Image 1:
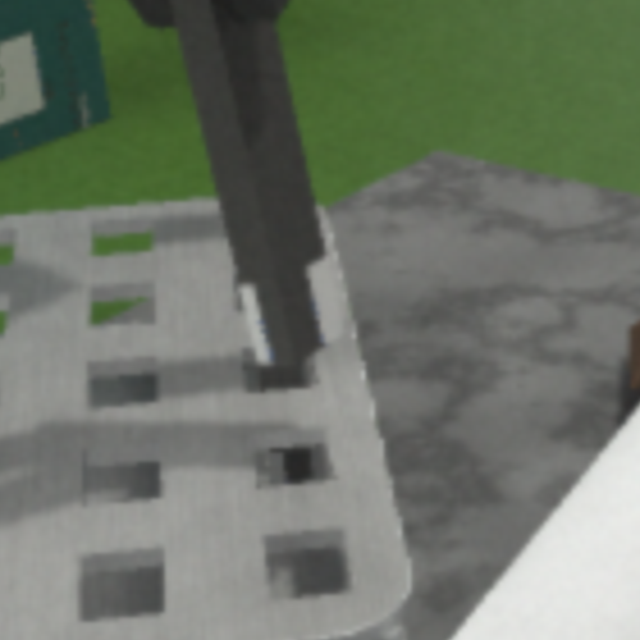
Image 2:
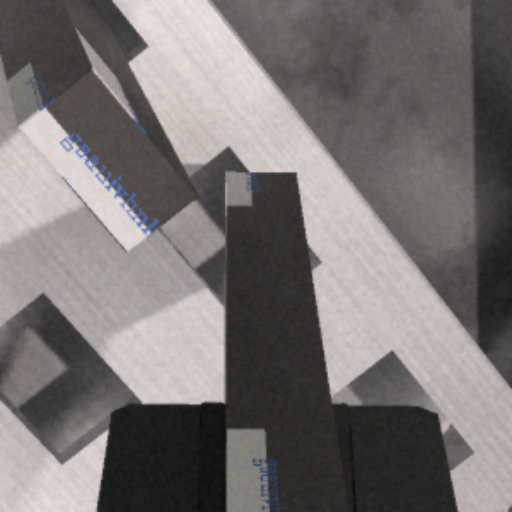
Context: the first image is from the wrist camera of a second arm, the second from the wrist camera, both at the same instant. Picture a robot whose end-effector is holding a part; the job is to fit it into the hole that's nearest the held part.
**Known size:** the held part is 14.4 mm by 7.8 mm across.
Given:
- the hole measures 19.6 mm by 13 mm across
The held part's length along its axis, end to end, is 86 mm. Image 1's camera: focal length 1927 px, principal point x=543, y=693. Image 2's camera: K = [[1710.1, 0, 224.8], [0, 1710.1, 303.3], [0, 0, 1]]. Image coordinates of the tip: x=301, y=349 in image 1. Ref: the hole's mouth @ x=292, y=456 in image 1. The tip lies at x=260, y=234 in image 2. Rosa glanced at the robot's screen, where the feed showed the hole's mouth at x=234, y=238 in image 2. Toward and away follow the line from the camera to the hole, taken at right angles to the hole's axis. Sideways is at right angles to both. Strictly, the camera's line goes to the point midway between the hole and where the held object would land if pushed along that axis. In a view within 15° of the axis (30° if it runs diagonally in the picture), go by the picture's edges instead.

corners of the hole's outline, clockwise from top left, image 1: x=250, y=433, x=325, y=426, x=335, y=479, x=257, y=488
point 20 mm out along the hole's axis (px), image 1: x=280, y=348
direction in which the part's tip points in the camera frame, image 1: [0.16, 0.86, 0.48]
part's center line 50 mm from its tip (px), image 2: x=271, y=409
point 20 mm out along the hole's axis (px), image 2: x=266, y=296
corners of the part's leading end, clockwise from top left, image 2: x=225, y=171, x=296, y=172, x=293, y=295, x=224, y=294
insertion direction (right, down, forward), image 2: [-0.17, -0.36, 0.92]
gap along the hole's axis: 17.1 mm
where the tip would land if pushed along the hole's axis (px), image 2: x=232, y=188
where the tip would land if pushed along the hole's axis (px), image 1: x=311, y=440
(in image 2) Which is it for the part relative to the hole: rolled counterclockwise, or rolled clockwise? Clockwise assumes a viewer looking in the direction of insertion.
clockwise
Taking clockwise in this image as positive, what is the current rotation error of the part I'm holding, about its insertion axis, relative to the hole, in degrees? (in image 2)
+38°
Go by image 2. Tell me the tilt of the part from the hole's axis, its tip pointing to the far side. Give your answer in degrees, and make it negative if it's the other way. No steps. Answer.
6
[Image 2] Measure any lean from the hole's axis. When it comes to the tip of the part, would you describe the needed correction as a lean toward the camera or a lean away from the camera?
Toward
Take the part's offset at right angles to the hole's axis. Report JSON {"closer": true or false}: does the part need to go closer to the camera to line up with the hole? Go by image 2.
{"closer": false}
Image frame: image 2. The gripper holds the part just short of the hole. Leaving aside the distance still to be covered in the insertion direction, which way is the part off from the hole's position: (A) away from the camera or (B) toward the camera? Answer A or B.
B
